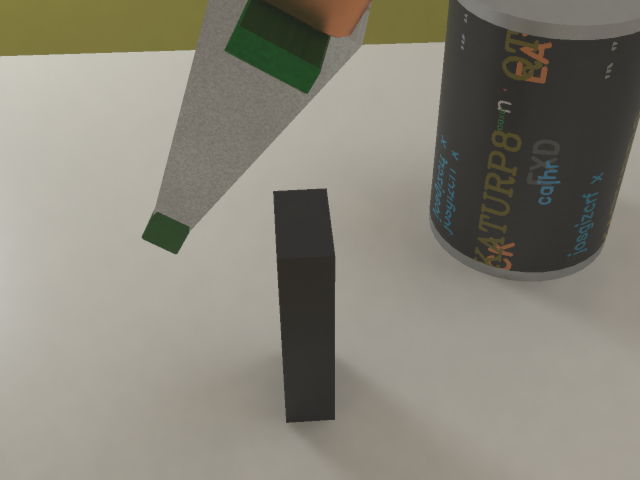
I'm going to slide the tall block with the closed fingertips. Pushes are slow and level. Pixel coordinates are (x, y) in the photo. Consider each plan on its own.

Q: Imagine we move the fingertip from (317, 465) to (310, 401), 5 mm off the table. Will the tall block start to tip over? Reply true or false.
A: false

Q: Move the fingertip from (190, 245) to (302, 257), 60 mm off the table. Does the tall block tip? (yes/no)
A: yes

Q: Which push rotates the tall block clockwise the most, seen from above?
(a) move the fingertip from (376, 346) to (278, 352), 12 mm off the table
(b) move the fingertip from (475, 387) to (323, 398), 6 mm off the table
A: (b)
